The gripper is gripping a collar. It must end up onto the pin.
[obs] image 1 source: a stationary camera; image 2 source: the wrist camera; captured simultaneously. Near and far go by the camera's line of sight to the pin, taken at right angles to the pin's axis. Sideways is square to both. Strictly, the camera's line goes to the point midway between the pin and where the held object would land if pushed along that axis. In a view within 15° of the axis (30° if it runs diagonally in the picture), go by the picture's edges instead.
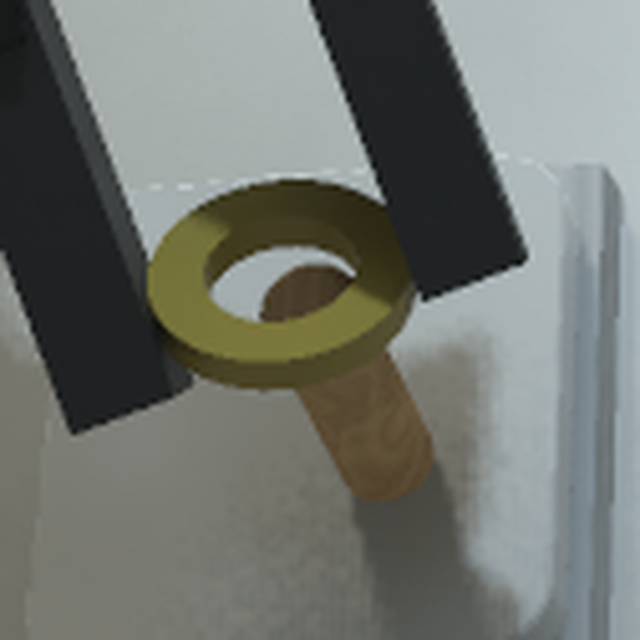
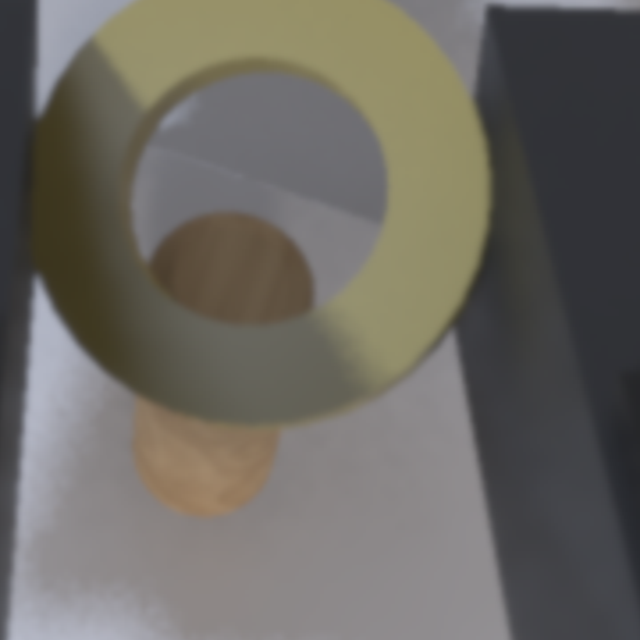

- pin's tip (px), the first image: (305, 299)
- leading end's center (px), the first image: (284, 299)
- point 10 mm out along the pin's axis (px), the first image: (282, 254)
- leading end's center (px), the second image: (261, 201)
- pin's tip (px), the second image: (230, 281)
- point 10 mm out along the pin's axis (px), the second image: (239, 224)
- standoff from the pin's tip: 6.2 mm
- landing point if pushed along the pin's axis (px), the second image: (255, 237)
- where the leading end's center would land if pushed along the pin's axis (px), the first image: (299, 326)
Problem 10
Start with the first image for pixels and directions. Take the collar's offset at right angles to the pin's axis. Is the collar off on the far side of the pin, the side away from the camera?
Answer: No
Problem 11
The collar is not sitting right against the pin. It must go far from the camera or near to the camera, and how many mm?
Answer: Far from the camera, by 2.9 mm.
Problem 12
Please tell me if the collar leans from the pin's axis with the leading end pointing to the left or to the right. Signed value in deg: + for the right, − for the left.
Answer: -14
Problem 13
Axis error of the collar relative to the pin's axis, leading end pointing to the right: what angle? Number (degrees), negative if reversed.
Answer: -14
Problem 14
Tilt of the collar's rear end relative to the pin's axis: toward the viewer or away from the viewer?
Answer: away
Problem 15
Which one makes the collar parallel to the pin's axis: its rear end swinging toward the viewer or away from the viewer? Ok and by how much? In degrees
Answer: toward, 12 degrees
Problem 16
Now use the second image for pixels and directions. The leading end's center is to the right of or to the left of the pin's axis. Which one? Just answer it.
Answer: right
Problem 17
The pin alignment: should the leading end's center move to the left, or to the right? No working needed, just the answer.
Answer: left
